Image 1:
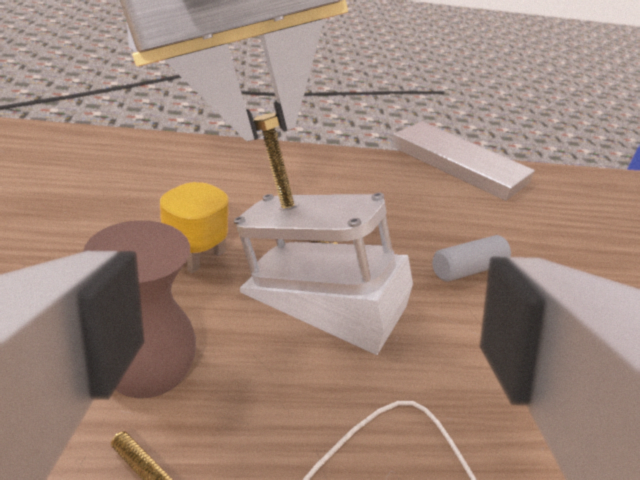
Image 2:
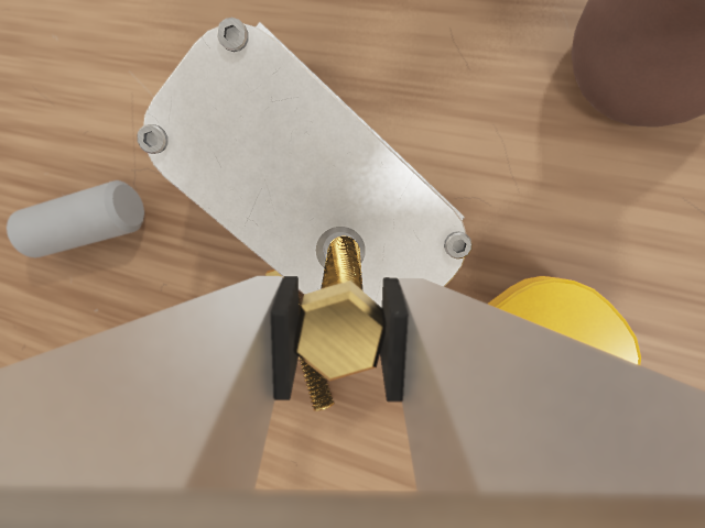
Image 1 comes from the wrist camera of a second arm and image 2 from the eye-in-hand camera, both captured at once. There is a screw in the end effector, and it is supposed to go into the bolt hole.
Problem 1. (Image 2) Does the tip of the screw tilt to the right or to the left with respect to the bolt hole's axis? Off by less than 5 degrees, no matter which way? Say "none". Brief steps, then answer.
Tip at (343,250)
50 mm back along its center line: (339,339)
If it were straight, that would be at (342,333)
The difference has a component of 2.7 px to the left
At about 7.08 px/mm, that's 2.7 / 7.08 = 0.4 mm
Its back end leans asin(0.4 / 50) = 0° that way
Answer: none

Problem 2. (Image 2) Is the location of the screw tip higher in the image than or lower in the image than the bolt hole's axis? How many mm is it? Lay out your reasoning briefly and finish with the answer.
Tip at (343,250), bolt hole at (340,250)
Gap along the axis ≈ 0.2 mm
Pushed straight in, it lands at (343,250)
Its miss has a component of 0.1 px toward the top of the picture
Scale that way ≈ 3.98 px/mm
Offset = 0.1 / 3.98 = 0.0 mm
Answer: 0.0 mm
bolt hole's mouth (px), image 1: (289,205)
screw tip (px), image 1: (288,205)
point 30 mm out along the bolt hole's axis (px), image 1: (275,154)
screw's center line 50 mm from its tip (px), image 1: (265,116)
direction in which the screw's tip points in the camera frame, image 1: [0.21, 0.89, 0.41]
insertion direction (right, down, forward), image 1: [0.22, 0.88, 0.43]
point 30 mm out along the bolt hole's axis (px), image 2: (338,289)
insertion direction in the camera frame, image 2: [0.00, -0.26, 0.96]
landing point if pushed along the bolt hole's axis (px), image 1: (288,206)
